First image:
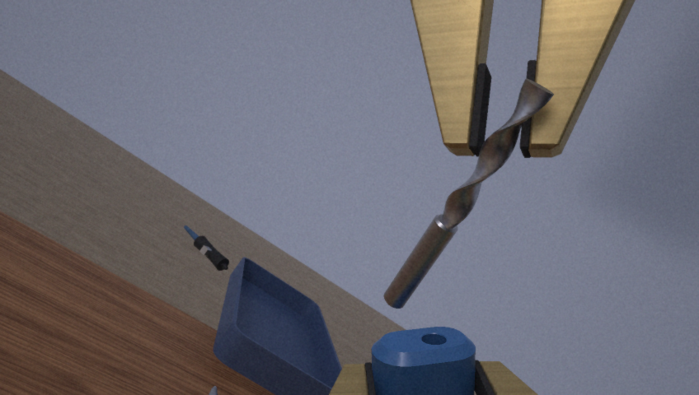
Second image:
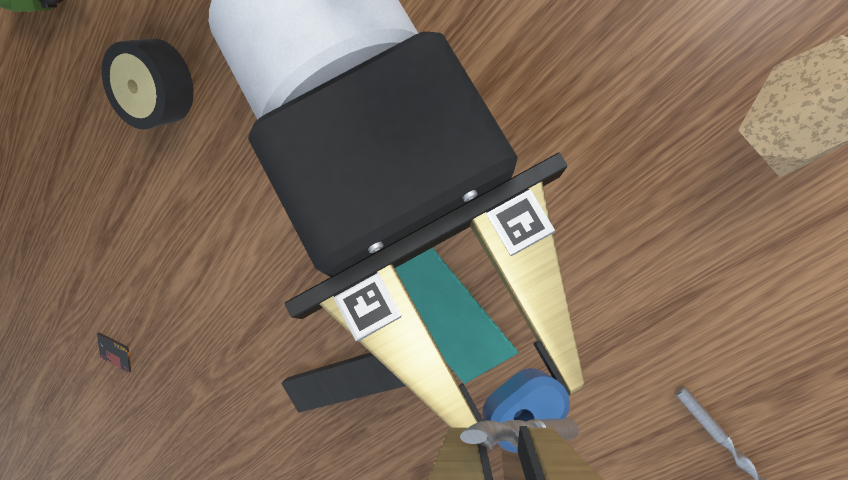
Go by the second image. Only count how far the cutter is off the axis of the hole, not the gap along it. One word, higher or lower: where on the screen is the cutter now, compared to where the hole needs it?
lower
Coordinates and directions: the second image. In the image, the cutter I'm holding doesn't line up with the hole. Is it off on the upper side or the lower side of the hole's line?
lower
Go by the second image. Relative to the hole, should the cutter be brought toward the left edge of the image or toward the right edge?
It should be brought toward the left edge.
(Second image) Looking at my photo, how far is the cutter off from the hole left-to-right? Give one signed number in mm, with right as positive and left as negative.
+11.4 mm
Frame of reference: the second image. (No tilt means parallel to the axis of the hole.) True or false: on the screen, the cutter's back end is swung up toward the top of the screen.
True
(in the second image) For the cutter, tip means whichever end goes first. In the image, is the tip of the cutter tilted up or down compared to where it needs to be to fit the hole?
down
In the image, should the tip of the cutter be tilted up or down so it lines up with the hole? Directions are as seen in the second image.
up
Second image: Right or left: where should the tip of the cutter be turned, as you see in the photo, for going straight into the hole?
left
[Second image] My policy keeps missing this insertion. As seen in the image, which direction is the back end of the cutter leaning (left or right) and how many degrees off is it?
Left, 32.6 degrees
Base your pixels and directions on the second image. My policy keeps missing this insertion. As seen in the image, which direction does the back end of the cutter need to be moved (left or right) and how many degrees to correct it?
Right, 32.6 degrees
